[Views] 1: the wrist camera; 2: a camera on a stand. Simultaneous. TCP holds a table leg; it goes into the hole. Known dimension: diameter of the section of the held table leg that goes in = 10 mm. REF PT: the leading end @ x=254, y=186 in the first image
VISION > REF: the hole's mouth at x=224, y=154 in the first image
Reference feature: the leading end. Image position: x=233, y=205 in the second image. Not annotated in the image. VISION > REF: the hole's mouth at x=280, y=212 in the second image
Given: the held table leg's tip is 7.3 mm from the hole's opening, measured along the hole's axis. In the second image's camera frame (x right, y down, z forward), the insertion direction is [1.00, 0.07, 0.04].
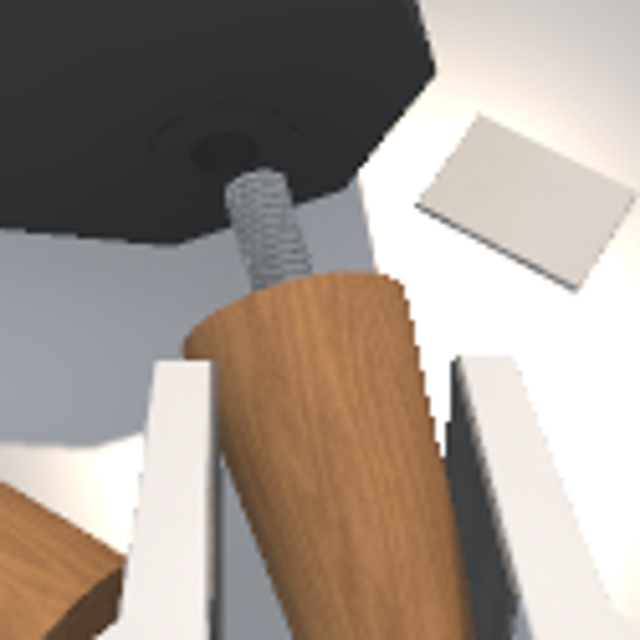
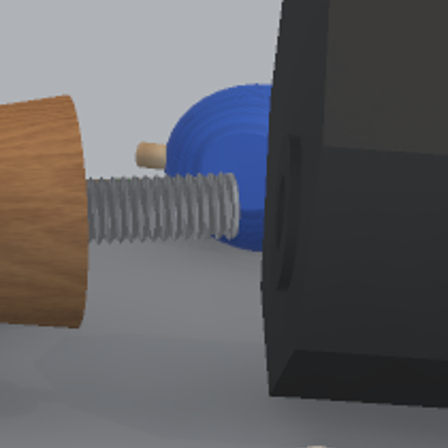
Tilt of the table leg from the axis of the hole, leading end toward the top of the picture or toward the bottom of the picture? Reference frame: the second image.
up
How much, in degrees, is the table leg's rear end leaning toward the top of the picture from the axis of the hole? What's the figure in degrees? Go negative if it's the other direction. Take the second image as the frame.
-6
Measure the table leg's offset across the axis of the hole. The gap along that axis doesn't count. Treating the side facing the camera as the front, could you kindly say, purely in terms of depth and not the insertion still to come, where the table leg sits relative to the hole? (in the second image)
In front of it
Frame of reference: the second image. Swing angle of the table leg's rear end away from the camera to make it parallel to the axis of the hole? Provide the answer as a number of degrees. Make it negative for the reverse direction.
6
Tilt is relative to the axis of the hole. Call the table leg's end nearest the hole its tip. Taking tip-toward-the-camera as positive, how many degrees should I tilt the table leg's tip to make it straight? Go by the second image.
6 degrees
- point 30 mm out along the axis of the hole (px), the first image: x=249, y=321
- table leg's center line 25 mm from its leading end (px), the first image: x=297, y=332
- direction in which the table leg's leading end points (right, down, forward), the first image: [-0.24, -0.86, 0.45]
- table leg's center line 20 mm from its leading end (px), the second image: x=97, y=210
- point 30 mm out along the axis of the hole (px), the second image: x=77, y=197
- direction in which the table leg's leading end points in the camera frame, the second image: [0.99, -0.05, 0.15]
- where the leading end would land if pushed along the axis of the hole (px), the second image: x=283, y=208
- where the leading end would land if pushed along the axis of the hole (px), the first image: x=247, y=148
